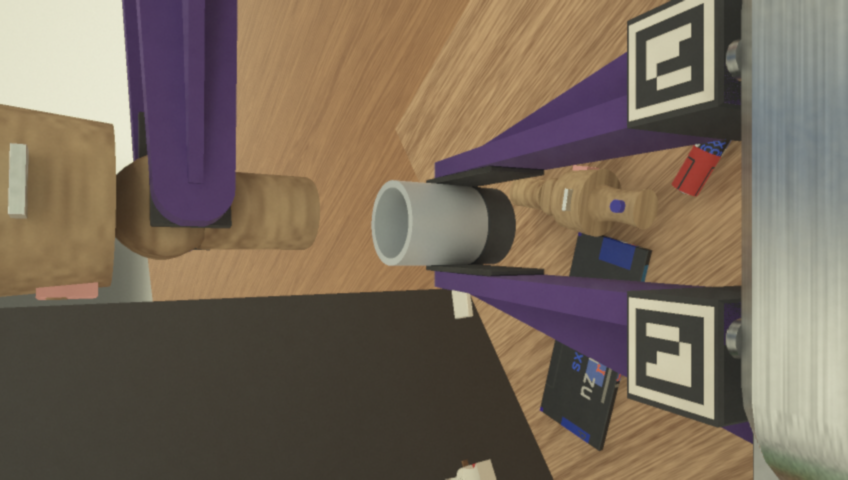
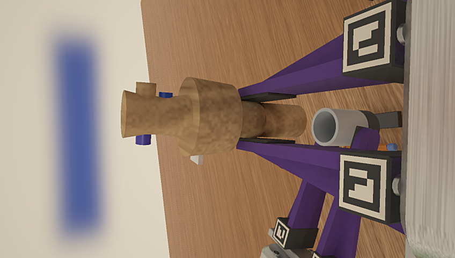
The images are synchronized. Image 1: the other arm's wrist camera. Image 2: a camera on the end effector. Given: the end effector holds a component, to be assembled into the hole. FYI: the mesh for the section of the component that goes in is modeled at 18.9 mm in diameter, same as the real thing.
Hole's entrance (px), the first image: (390, 223)
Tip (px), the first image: (307, 213)
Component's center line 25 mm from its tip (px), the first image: (206, 209)
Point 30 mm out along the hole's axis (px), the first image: (284, 219)
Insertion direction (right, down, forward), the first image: [0.85, 0.01, 0.52]
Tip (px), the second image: (296, 121)
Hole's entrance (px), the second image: (324, 126)
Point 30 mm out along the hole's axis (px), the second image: (284, 125)
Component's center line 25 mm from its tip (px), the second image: (259, 119)
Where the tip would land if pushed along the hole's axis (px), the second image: (327, 122)
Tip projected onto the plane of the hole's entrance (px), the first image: (385, 216)
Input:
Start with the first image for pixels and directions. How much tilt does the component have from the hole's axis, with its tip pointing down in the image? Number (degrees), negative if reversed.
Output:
0
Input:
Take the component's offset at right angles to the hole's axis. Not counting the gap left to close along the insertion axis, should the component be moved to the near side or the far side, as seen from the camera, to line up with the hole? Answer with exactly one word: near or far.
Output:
near
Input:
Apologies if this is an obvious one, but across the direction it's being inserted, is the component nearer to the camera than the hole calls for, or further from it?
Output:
further
